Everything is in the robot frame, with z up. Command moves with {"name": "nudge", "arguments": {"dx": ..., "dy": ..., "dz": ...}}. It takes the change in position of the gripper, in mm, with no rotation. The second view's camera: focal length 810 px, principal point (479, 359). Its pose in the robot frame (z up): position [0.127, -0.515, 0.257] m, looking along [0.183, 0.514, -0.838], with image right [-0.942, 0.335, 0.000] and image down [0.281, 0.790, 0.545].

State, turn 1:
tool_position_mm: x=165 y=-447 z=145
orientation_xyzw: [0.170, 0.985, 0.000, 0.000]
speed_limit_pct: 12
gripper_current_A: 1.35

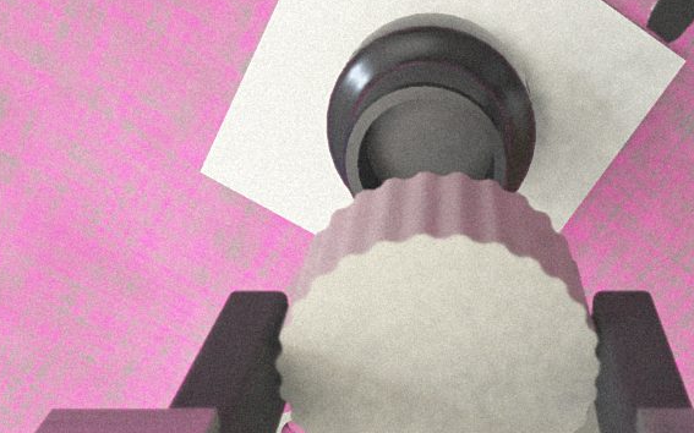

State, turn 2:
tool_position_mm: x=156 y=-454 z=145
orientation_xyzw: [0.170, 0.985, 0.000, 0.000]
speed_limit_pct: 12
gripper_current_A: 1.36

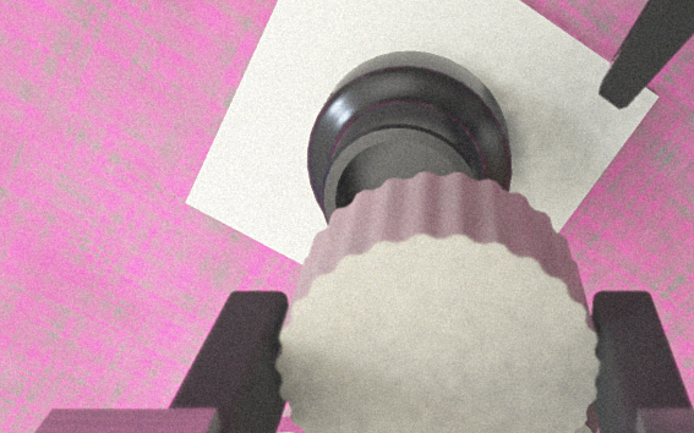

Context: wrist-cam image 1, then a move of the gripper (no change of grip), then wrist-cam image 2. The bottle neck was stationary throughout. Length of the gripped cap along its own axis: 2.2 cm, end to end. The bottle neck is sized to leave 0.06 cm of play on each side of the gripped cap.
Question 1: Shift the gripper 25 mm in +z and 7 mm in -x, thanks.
{"name": "nudge", "arguments": {"dx": -7, "dy": 0, "dz": 25}}
